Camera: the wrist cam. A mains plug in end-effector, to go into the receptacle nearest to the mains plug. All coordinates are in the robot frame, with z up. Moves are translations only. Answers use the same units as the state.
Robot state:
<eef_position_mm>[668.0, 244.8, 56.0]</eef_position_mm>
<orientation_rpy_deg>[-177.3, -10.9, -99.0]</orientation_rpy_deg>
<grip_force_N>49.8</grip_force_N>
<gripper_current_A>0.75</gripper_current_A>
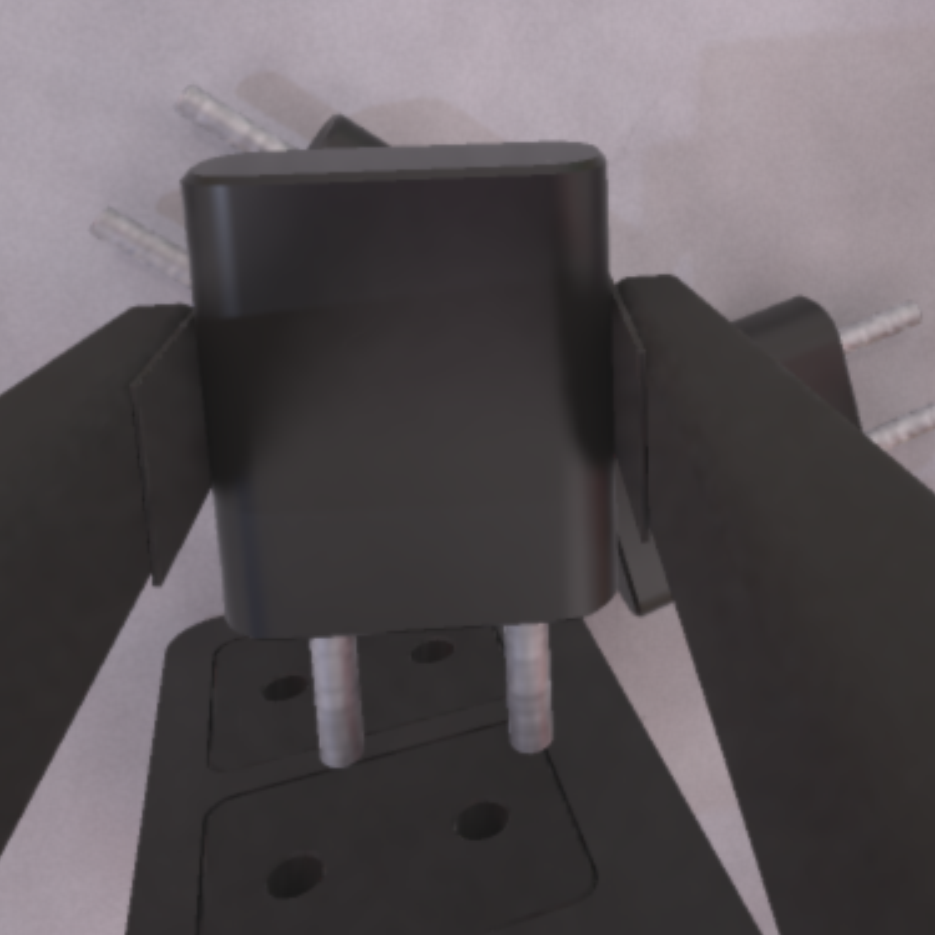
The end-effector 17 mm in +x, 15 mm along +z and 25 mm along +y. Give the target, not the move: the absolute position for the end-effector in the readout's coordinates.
[685.0, 269.8, 71.0]
